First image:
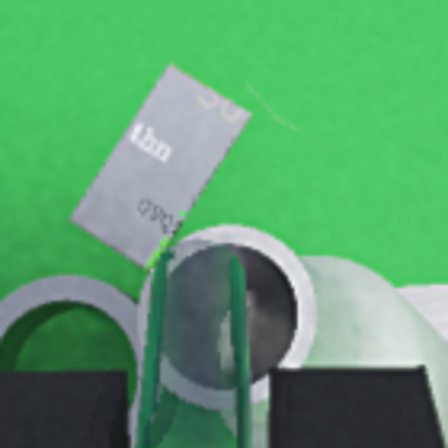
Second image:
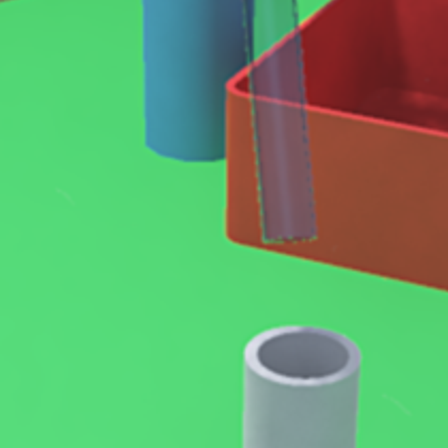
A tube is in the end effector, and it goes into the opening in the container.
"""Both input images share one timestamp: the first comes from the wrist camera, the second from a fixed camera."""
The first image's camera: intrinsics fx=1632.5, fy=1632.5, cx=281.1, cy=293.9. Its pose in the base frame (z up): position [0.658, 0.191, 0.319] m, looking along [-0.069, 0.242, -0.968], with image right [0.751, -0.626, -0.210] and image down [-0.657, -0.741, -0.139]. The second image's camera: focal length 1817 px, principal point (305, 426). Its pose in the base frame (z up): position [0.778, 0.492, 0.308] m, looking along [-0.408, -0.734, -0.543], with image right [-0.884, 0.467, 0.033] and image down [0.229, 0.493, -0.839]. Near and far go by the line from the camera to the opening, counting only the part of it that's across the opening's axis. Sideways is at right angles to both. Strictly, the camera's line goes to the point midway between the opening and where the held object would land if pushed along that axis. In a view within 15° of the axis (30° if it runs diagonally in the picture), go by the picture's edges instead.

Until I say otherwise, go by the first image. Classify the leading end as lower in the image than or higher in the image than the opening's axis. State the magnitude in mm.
higher, 1.8 mm
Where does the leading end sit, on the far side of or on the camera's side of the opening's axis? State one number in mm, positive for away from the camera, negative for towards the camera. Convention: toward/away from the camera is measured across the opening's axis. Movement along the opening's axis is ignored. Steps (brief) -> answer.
The first image: leading end at (198, 283), opening at (225, 316)
The second image: leading end at (290, 239), opening at (302, 354)
Let g be the gap along the axis, d the offset away from the first image's camera, and s the offset downward in the first image
s ≈ -1.8 mm
In the first image it looks 4.0 mm out along the axis: 0.27 g + 0.96 d + 0.02 s = 4.0
In the second image it looks 20.4 mm out along the axis: 0.86 g - 0.33 d + 0.39 s = 20.4
Solving: g = 23.6 mm, d = -2.4 mm
=> -2.4
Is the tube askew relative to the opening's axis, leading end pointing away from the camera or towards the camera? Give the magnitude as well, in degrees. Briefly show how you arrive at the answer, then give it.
Leading end at (198, 283)
30 mm back along its center line: (195, 411)
If it were straight, that would be at (106, 231)
The difference has a component of 146.3 px towards the camera
At about 11.26 px/mm, that's 146.3 / 11.26 = 13.0 mm
Its back end leans asin(13.0 / 30) = 26° that way, so its leading end points away from the camera
=> away, 26°
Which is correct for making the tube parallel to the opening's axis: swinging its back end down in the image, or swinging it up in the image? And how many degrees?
up, 19°
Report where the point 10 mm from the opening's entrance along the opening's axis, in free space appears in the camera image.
(203, 305)
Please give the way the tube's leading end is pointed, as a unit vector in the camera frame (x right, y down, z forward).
[-0.04, -0.37, 0.93]
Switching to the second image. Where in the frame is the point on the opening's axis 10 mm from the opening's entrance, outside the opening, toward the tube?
(304, 307)
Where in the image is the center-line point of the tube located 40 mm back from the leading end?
(271, 14)
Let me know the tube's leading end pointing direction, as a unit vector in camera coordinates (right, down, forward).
[0.08, 1.00, 0.01]
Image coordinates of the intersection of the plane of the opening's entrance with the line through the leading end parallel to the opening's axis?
(286, 353)
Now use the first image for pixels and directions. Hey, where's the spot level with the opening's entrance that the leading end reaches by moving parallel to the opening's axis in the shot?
(251, 312)
